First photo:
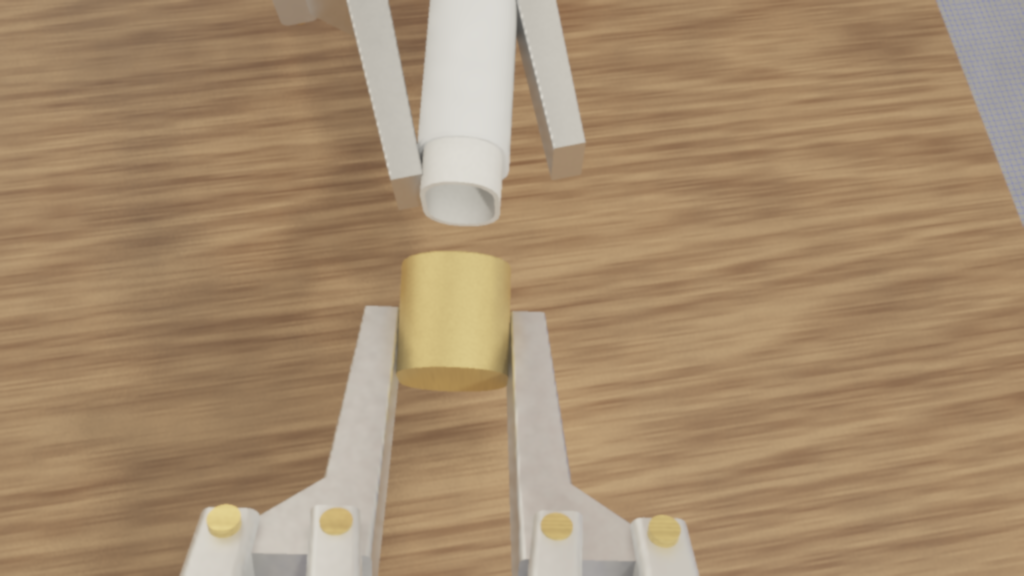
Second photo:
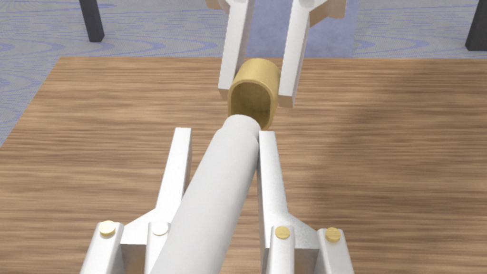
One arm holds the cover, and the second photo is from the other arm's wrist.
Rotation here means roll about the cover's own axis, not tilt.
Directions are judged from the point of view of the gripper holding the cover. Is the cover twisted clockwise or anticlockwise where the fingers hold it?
anticlockwise
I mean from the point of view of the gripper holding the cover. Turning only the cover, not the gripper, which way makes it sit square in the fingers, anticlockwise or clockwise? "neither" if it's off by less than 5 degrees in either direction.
neither
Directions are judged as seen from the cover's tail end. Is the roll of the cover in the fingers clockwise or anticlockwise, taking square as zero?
anticlockwise
